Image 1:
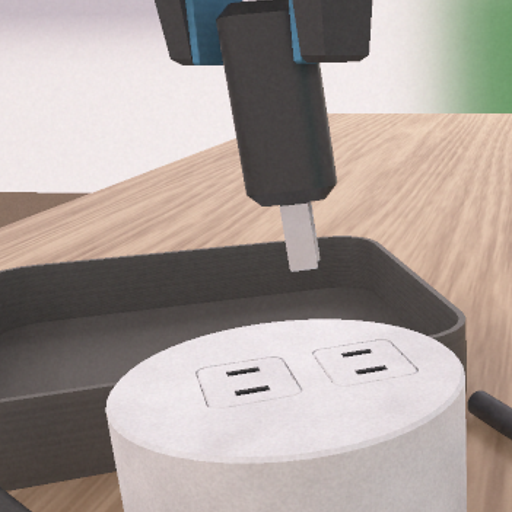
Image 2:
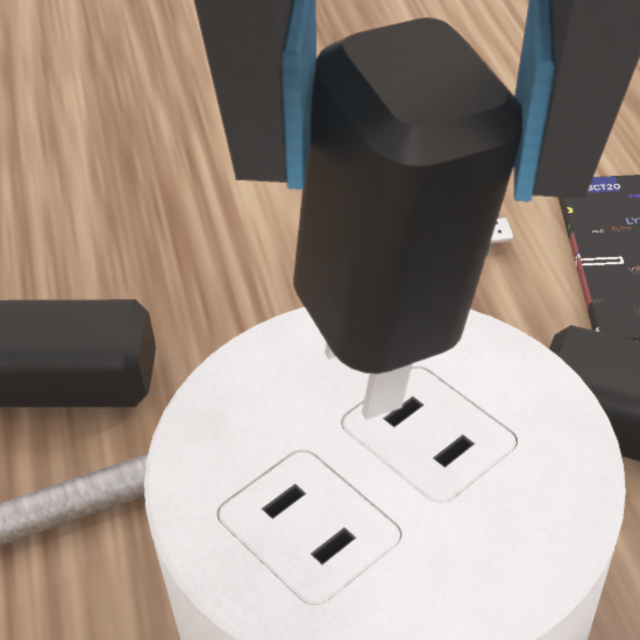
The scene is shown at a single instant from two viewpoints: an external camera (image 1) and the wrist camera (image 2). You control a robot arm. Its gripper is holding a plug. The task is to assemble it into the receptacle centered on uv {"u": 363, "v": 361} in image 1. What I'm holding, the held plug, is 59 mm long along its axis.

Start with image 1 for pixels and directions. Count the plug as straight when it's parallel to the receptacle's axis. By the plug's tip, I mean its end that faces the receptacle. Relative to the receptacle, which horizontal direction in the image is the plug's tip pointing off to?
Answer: Right

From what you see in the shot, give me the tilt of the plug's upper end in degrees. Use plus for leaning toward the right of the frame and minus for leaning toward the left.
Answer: -4.4°

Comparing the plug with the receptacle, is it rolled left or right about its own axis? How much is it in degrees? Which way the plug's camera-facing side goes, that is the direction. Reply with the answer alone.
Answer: left, 15.7 deg

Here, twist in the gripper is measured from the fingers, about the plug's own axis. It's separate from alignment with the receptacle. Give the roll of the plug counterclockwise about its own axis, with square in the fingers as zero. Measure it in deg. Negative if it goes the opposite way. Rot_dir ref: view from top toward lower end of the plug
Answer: 31.6

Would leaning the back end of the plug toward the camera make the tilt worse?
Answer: No

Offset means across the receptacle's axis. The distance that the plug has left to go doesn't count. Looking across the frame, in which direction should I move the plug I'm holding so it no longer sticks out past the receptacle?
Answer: To the right.

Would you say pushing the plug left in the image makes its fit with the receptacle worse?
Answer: Yes

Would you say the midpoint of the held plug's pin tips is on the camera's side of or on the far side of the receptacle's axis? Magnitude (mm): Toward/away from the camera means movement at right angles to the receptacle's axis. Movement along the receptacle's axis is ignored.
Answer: camera's side, 3 mm

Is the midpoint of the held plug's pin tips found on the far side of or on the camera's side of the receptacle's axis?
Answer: camera's side

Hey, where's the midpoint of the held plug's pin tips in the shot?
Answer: (305, 265)

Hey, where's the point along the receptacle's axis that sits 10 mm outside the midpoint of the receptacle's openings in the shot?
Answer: (361, 324)

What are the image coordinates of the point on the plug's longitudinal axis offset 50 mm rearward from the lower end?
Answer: (270, 47)

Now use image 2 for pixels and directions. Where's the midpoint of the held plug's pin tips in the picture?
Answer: (362, 381)

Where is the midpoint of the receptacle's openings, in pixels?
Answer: (308, 523)

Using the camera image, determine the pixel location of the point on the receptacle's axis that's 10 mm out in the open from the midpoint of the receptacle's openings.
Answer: (305, 488)

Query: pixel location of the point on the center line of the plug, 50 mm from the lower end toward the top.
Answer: (412, 129)

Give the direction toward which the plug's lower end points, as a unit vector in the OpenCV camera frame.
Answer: [-0.09, 0.58, 0.81]

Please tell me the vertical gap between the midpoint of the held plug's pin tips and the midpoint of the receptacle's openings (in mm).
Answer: 27 mm

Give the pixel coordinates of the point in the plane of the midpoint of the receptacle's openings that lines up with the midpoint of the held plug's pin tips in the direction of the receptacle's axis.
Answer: (363, 483)

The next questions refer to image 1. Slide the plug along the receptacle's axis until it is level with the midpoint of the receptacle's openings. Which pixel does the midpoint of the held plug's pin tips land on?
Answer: (314, 369)
